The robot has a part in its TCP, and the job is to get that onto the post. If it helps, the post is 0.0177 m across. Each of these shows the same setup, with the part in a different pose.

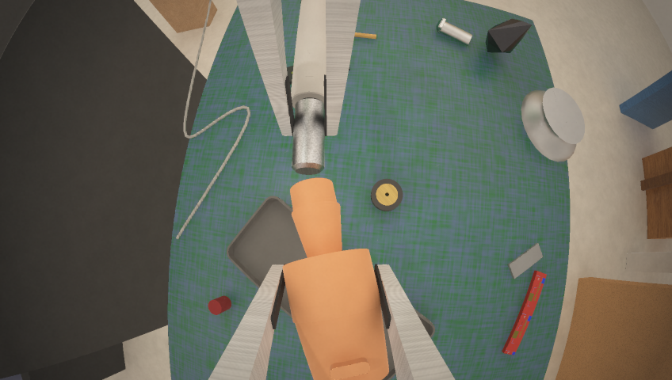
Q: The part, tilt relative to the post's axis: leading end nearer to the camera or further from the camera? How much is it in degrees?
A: Further, 9°
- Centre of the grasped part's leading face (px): (311, 187)
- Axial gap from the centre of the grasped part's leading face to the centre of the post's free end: 0.0091 m

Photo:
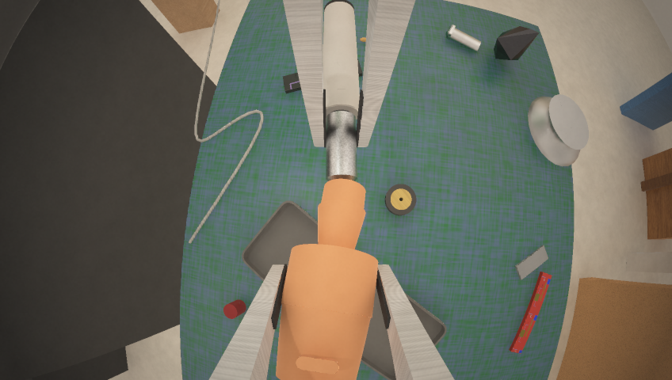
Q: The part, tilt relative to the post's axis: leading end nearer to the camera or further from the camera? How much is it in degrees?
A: Further, 16°
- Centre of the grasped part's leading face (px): (344, 189)
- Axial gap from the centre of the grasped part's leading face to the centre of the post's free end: 0.0046 m

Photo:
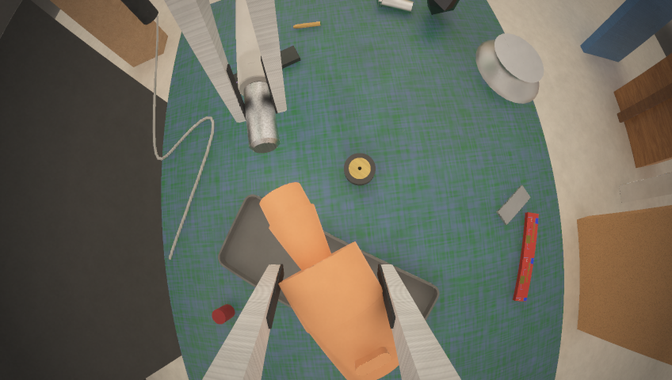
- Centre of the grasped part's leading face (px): (279, 194)
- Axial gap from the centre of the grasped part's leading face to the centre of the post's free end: 0.0294 m

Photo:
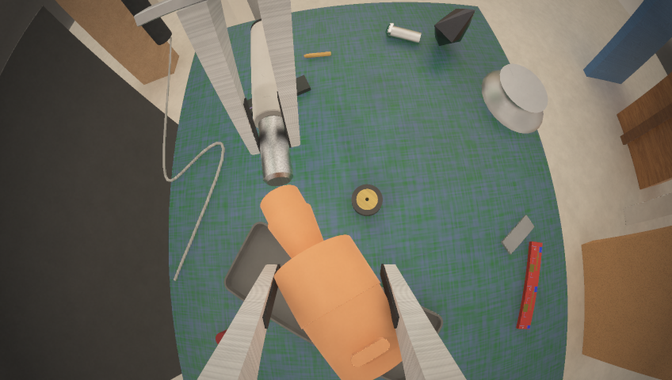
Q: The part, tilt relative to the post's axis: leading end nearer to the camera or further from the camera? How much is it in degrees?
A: Further, 12°
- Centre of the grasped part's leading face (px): (279, 198)
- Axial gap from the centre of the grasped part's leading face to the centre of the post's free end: 0.0121 m

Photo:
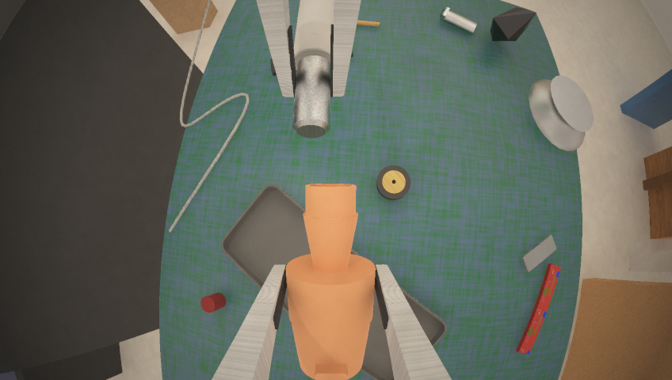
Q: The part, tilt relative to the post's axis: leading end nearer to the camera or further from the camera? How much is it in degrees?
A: Nearer, 19°
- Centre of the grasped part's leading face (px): (330, 185)
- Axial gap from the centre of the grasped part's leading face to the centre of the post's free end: 0.0248 m

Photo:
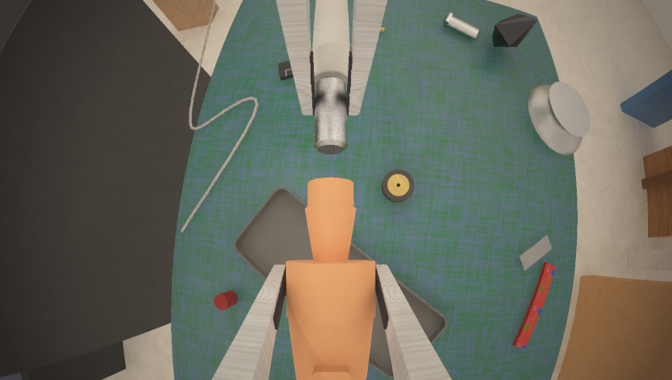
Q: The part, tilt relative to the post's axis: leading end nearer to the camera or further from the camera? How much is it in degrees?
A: 0°
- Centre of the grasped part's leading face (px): (330, 183)
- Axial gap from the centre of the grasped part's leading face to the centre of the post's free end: 0.0180 m

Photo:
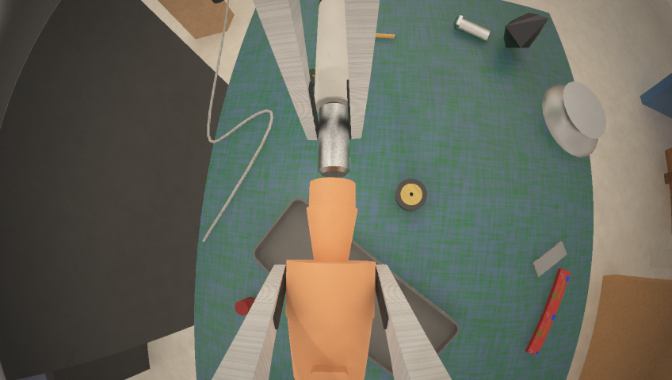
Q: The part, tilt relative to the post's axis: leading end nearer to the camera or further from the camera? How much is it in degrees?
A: 0°
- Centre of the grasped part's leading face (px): (332, 183)
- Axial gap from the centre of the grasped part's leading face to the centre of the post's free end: 0.0079 m

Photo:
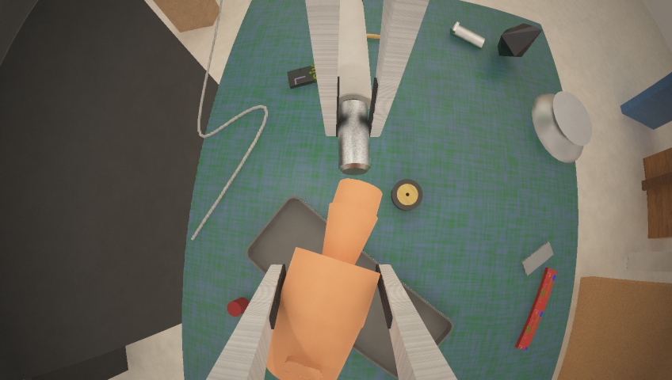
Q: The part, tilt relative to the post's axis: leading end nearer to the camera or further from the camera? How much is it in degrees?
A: Further, 5°
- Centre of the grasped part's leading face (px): (360, 188)
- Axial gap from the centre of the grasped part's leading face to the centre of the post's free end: 0.0108 m
